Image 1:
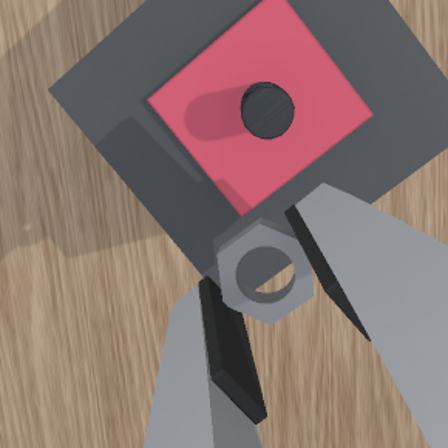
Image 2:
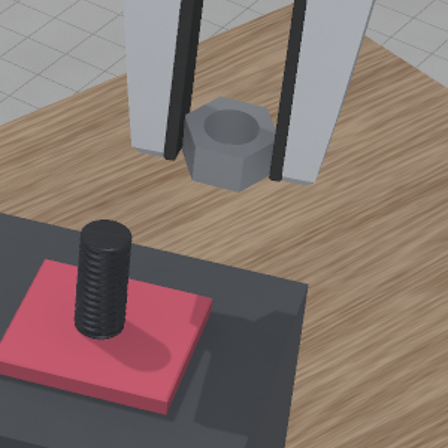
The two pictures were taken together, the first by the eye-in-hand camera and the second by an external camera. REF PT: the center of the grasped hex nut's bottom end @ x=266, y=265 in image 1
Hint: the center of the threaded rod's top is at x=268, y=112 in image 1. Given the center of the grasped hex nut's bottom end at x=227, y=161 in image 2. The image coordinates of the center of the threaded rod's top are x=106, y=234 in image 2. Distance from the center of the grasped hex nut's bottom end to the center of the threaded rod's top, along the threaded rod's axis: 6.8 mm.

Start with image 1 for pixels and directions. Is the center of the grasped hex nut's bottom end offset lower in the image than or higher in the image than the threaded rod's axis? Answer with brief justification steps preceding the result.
Leading end at x=266, y=265, threaded rod at x=268, y=112
Gap along the axis ≈ 6.8 mm
Pushed straight on, it lands at x=265, y=256
Its miss has a component of 144.0 px toward the bottom of the picture
Scale that way ≈ 5.25 px/mm
Offset = 144.0 / 5.25 = 27.4 mm
Answer: Lower
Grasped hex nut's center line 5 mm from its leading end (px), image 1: x=265, y=271
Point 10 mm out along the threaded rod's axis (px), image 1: x=270, y=117
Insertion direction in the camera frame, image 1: [0.13, -0.28, 0.95]
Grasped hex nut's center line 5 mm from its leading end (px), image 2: x=230, y=141
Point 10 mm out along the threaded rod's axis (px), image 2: x=109, y=190
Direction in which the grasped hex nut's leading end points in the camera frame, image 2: [-0.03, 0.71, 0.70]
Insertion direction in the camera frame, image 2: [-0.04, 0.77, 0.64]
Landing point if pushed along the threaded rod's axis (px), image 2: x=224, y=190

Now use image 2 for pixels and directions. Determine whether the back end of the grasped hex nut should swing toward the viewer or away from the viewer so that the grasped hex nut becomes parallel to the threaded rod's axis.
Away

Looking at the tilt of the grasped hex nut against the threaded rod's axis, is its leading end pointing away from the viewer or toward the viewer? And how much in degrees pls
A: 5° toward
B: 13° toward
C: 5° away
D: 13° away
C
